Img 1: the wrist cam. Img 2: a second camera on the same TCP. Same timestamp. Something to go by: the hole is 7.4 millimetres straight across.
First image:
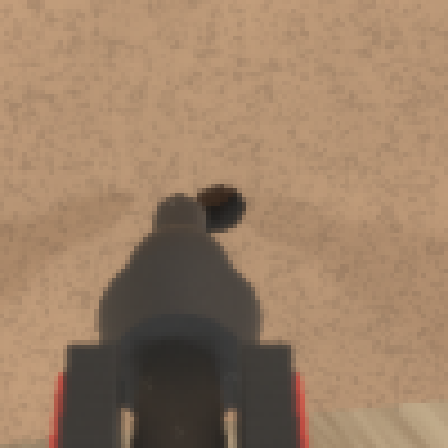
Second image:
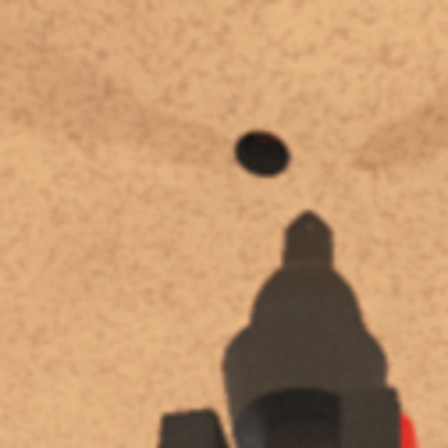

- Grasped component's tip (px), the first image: (179,202)
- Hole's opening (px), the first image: (218,209)
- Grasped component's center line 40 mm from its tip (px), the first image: (179,392)
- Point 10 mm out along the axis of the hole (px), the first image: (229,248)
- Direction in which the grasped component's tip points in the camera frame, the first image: [0.00, -0.40, 0.92]
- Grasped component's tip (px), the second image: (309,218)
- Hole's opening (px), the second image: (262,154)
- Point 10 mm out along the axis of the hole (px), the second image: (248,205)
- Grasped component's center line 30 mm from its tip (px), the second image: (304,393)
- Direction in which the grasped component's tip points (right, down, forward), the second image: [0.00, -0.78, 0.63]
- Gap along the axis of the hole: 6.7 mm
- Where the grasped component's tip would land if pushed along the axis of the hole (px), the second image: (316,184)
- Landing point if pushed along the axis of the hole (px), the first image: (172,176)

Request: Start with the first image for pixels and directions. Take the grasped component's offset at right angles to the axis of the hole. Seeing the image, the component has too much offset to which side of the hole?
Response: The left

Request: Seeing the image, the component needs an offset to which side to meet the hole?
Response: The right

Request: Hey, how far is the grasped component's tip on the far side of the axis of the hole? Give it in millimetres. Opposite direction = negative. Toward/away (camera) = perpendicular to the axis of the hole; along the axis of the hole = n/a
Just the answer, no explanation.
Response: -6.5

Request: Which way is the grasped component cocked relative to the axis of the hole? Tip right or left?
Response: Right

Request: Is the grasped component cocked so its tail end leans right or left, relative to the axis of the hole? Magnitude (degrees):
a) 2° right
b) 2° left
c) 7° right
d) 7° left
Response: d
